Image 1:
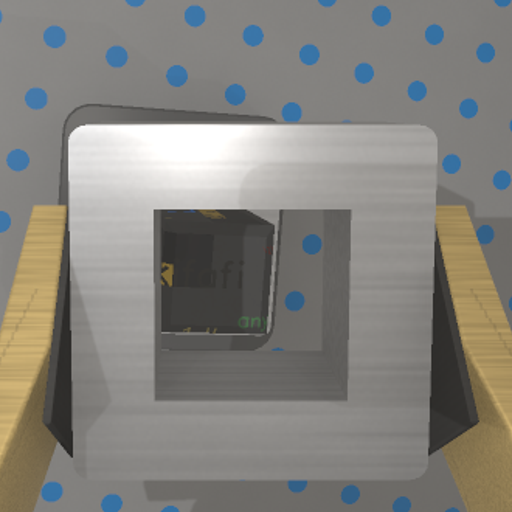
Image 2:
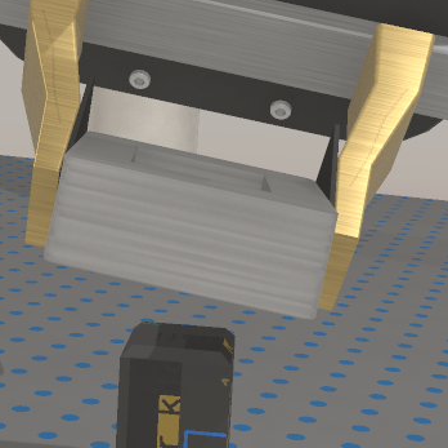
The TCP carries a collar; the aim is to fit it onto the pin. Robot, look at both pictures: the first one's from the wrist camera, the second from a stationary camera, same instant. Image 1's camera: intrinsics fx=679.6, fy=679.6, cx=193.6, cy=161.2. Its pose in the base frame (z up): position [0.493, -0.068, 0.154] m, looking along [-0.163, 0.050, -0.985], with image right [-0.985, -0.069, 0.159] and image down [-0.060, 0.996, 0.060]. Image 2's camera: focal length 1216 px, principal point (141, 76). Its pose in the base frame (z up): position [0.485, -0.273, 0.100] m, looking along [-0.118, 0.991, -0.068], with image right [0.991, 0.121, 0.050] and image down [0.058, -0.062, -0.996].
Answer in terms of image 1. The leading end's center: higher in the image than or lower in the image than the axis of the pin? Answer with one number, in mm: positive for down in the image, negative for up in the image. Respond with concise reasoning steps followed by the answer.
Leading end at (241, 271), pin at (218, 280)
Gap along the axis ≈ 15.3 mm
Pushed straight on, it lands at (222, 253)
Its miss has a component of 27.2 px up in the image
Scale that way ≈ 5.44 px/mm
Offset = 27.2 / 5.44 = 5.0 mm
Final answer: -5.0
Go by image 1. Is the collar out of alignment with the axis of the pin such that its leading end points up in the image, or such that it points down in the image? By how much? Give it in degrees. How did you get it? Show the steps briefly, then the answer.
Leading end at (241, 271)
10 mm back along its center line: (246, 288)
If it were straight, that would be at (257, 287)
The difference has a component of 1.5 px down in the image
At about 6.81 px/mm, that's 1.5 / 6.81 = 0.2 mm
Its rear end leans asin(0.2 / 10) = 1° that way, so its leading end points up in the image
Final answer: up, 1°
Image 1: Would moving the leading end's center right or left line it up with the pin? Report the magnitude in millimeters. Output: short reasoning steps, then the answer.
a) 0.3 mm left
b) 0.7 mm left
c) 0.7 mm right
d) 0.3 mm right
Leading end at (241, 271), pin at (218, 280)
Gap along the axis ≈ 15.3 mm
Pushed straight on, it lands at (222, 253)
Its miss has a component of 3.8 px right
Scale that way ≈ 5.4 px/mm
Offset = 3.8 / 5.4 = 0.7 mm
Final answer: b
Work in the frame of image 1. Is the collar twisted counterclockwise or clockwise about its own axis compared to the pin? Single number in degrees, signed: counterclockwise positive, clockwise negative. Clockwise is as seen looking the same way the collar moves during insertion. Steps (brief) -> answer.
Across its leading end, its midline runs from (91, 271) to (392, 271)
Matched to the pin, that would run from (91, 261) to (391, 282)
So it's rolled about 4° counterclockwise
Final answer: +4
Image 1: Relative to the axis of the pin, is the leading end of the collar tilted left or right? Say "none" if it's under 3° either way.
right
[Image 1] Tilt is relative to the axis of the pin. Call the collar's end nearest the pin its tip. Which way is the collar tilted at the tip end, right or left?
Right
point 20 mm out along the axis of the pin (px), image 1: (244, 311)
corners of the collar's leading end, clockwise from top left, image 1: (89, 121), (395, 121), (388, 416), (93, 416)
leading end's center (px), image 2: (180, 263)
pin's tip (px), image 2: (180, 335)
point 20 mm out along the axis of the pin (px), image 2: (185, 234)
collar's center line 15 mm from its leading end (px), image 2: (197, 186)
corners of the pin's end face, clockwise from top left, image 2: (143, 321), (225, 328), (220, 351), (132, 344)
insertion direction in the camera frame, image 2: [-0.05, 1.00, 0.07]
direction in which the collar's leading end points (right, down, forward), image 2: [-0.21, 0.98, 0.05]
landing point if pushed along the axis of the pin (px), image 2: (176, 342)
